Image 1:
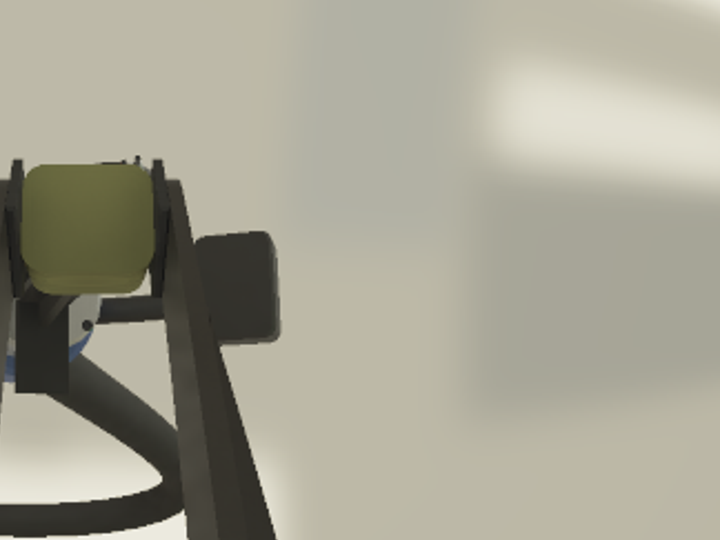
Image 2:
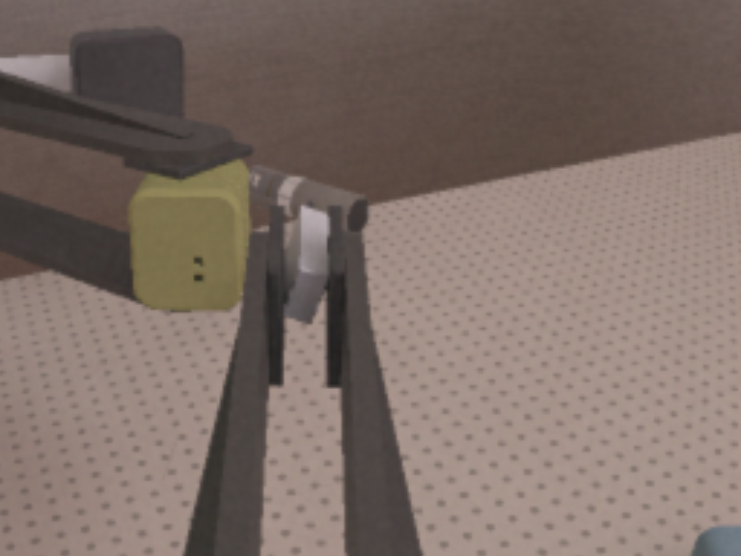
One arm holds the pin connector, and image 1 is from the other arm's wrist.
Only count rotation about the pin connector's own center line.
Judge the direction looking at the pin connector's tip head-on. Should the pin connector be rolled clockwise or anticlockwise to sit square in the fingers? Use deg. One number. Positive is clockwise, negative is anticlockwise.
19
